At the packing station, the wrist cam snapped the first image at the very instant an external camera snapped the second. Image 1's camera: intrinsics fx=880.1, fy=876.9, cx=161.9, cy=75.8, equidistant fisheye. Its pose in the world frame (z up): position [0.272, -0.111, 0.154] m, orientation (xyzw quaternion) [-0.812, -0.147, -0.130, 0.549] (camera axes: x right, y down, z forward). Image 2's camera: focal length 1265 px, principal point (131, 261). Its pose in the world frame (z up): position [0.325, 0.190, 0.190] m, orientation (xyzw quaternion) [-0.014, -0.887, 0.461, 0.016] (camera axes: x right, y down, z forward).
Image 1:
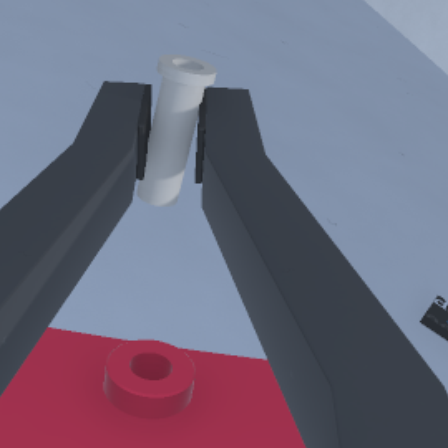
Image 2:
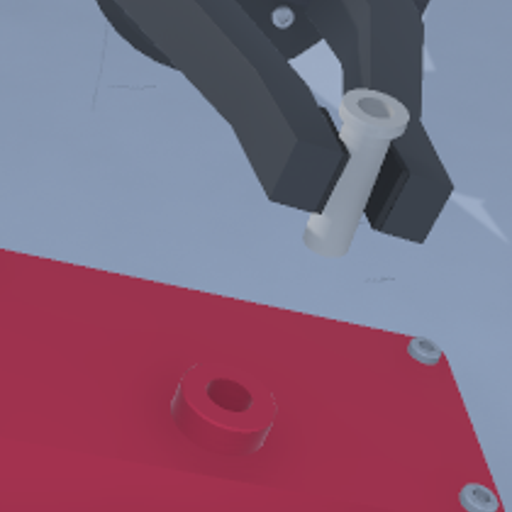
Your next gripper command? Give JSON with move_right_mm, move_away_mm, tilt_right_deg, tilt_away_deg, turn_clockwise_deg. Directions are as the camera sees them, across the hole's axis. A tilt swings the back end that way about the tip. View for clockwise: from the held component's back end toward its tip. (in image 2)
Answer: {"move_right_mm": -4.3, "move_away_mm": 1.9, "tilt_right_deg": 3, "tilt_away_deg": 6, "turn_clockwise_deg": 0}
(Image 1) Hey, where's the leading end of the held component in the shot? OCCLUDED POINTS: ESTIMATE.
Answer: (156, 196)
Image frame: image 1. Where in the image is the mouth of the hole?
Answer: (151, 366)
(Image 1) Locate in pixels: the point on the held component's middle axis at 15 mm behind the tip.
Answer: (174, 120)
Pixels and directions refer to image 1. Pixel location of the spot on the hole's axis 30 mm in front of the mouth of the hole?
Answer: (169, 239)
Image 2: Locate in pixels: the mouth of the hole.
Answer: (229, 394)
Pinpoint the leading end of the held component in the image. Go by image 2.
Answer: (325, 242)
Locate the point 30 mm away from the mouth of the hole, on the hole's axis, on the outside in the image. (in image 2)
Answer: (288, 259)
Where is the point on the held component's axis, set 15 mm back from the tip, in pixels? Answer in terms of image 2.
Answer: (354, 165)
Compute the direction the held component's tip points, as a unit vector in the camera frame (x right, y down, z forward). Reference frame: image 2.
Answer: [-0.19, 0.76, 0.62]
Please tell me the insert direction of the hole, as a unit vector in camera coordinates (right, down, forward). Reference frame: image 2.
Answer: [-0.28, 0.79, 0.54]
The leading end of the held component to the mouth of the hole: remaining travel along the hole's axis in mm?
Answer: 37 mm
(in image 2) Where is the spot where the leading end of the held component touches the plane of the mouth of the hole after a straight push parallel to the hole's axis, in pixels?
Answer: (249, 411)
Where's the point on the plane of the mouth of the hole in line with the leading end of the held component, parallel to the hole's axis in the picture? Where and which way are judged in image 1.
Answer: (136, 353)
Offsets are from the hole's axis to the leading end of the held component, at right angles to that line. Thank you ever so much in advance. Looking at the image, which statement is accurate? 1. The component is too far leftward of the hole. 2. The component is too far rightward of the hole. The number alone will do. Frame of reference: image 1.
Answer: 1
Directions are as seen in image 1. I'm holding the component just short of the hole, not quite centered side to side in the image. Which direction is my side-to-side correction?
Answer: Rightward.
